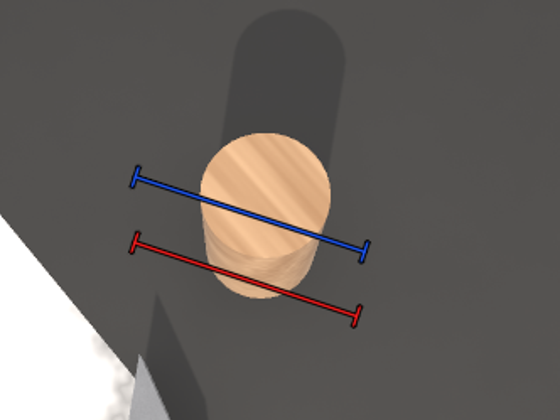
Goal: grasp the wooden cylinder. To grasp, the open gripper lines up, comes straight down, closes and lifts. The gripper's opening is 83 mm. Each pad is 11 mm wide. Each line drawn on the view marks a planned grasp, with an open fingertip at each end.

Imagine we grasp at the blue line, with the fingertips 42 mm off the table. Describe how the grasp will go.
It's held firmly, and lifts cleanly.
